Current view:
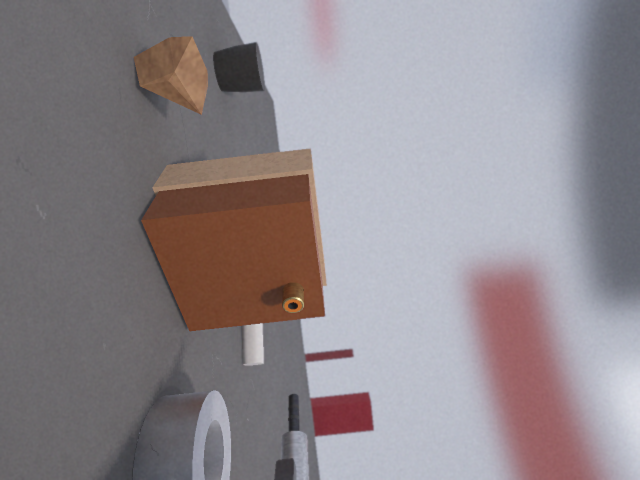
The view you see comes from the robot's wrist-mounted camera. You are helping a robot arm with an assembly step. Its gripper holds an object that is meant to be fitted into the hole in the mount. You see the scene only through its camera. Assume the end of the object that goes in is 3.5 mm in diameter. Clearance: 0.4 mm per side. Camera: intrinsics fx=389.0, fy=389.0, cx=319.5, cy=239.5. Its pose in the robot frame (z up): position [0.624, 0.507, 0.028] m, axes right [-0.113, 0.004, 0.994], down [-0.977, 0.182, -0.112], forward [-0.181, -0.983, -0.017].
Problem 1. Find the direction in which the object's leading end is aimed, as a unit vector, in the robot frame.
[0.44, -0.90, -0.01]
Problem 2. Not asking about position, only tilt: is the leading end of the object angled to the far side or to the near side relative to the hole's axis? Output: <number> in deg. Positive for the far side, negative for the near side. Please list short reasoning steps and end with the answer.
If it were straight, the object would be seen about 57° from end-on
It's seen about 58° from end-on
Its tail end leans 58 - 57 = 1° to the far side, so its leading end points to the near side
Answer: -1
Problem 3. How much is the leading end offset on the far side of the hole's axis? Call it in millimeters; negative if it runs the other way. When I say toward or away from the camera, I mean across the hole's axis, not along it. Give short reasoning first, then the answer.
Leading end at (293, 395), hole at (293, 305)
Gap along the axis ≈ 38.6 mm
Pushed straight in, it lands at (294, 311)
Its miss has a component of 5.5 px to the far side
Scale that way ≈ 1.75 px/mm
Offset = 5.5 / 1.75 = 3.1 mm
Answer: +3.1
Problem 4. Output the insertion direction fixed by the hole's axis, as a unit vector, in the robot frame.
[0.42, -0.91, 0.00]
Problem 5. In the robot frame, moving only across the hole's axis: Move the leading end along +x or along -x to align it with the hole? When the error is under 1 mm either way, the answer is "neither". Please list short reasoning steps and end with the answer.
Move right ≈ -0.4 mm, along [-0.13, -0.06, 0.99]
Move to the far side ≈ -3.1 mm, along [-0.90, -0.41, -0.14]
x: -0.4 × -0.13 + -3.1 × -0.9 = 2.8 mm
Answer: +x
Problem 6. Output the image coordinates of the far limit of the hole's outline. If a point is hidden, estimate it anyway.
(293, 309)
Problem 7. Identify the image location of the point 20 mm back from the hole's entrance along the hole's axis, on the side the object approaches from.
(292, 344)
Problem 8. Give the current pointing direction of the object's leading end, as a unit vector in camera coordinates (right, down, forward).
[-0.07, -0.59, 0.81]
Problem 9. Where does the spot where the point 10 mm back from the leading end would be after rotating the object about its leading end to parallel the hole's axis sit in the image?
(293, 424)
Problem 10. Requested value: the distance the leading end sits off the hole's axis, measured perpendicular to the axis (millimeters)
3.2
